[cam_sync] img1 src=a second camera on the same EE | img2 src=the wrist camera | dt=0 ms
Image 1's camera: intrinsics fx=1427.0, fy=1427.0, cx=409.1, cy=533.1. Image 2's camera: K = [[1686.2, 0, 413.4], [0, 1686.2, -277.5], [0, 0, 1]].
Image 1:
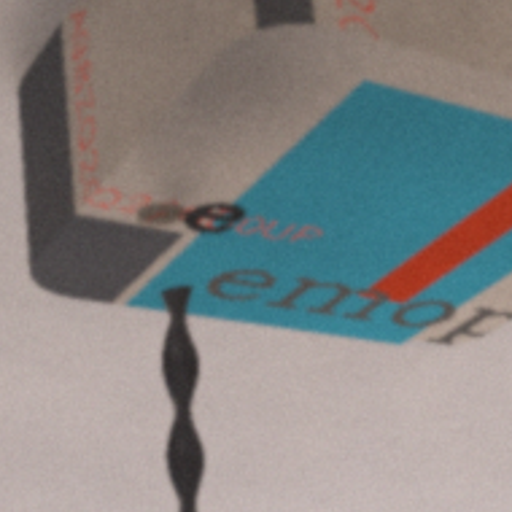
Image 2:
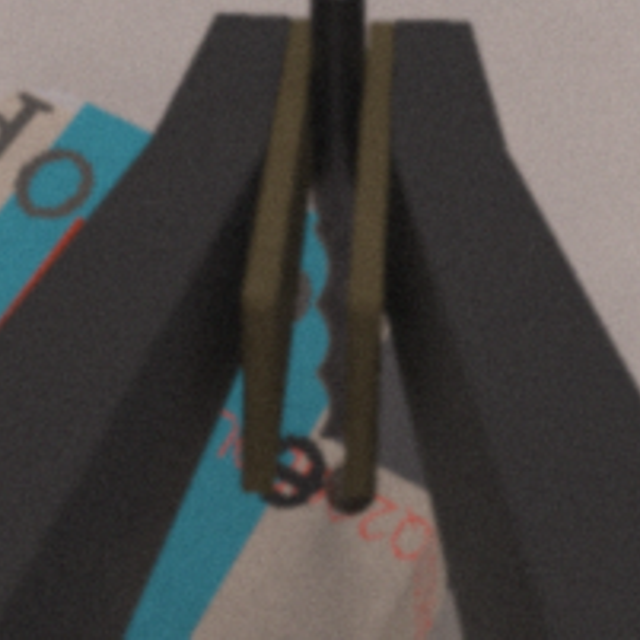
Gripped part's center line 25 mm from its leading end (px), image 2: (338, 255)
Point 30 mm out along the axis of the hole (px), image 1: (185, 486)
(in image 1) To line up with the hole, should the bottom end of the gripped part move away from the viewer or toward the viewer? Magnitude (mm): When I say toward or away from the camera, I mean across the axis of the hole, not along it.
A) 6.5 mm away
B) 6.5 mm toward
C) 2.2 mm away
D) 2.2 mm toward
D
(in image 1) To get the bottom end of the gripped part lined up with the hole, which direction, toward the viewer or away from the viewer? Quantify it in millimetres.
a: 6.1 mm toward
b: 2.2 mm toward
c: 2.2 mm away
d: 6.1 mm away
b
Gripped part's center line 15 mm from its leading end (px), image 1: (184, 428)
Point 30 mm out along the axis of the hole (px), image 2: (337, 325)
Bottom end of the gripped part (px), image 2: (338, 425)
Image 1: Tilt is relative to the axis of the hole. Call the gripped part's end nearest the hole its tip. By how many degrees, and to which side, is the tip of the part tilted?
2° to the right
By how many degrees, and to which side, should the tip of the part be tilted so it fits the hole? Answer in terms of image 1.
2° to the left
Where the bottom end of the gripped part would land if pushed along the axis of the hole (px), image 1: (170, 224)
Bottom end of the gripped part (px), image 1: (176, 289)
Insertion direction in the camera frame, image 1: [-0.12, -0.96, 0.24]
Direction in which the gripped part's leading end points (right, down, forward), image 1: [-0.07, -0.99, 0.14]
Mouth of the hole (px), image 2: (350, 486)
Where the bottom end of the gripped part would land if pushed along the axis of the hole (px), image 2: (341, 462)
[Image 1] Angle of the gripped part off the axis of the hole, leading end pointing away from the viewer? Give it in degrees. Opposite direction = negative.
-6
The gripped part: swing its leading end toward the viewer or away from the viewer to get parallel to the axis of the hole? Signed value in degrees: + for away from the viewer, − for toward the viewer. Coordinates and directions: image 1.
6
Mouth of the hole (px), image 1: (161, 215)
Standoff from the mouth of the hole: 7.6 mm
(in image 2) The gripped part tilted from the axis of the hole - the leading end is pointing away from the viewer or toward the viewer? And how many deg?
Toward, 6 degrees
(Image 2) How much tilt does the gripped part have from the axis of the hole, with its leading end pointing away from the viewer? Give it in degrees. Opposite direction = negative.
-6
